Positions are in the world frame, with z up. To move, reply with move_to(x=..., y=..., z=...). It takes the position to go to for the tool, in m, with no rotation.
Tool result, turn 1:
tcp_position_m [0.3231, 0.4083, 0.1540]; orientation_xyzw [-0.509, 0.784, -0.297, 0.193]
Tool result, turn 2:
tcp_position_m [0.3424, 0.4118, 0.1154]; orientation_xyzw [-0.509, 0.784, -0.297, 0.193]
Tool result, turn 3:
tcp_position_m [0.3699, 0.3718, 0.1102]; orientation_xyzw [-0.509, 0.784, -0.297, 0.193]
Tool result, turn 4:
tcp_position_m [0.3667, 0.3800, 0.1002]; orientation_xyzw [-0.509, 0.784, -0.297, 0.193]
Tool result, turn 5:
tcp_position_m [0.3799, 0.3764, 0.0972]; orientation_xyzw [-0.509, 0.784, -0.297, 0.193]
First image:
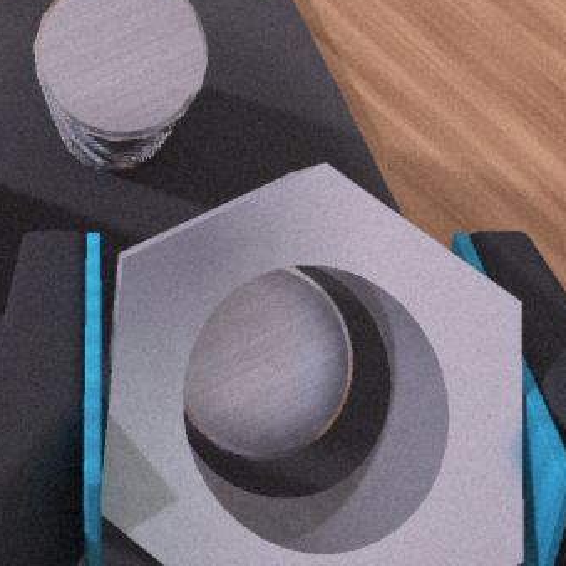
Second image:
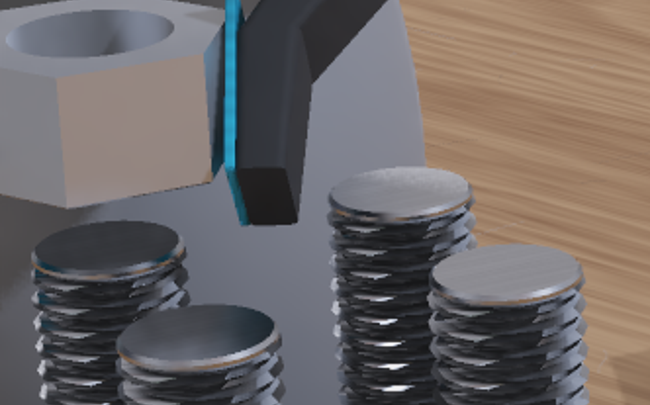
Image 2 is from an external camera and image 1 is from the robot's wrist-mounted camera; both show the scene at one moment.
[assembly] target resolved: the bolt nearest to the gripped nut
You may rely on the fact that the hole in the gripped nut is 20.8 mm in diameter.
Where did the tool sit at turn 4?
[0.3667, 0.3800, 0.1002]
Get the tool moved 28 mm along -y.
move_to(x=0.3799, y=0.3484, z=0.0972)
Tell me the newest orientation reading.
[-0.509, 0.784, -0.297, 0.193]
